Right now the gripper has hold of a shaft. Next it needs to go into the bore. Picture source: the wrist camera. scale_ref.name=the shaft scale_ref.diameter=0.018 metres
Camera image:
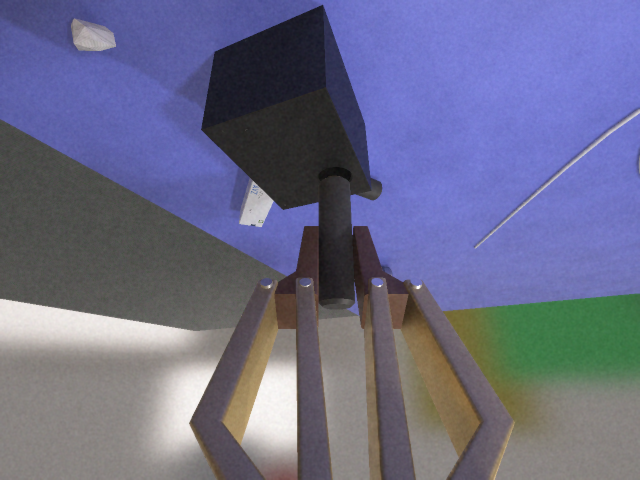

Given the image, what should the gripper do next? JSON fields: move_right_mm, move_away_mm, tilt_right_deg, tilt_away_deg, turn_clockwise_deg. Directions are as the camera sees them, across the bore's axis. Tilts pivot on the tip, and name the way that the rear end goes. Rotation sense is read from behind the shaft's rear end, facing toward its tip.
{"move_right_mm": 0.4, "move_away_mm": 0.0, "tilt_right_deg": 1, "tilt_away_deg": 0, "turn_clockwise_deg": 0}

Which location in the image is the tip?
[334, 182]

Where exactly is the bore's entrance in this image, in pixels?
[334, 178]

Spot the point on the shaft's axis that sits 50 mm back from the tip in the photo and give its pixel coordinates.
[336, 265]

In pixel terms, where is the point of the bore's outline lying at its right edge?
[351, 177]

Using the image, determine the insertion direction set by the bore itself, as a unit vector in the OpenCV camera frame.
[-0.02, -0.91, 0.41]

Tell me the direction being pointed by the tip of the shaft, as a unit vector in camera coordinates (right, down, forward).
[0.00, -0.92, 0.40]

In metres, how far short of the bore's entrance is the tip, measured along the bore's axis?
0.003 m

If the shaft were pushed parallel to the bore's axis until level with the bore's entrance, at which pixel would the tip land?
[334, 178]

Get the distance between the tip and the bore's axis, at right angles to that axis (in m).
0.000 m

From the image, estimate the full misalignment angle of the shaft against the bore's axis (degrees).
1.1 degrees
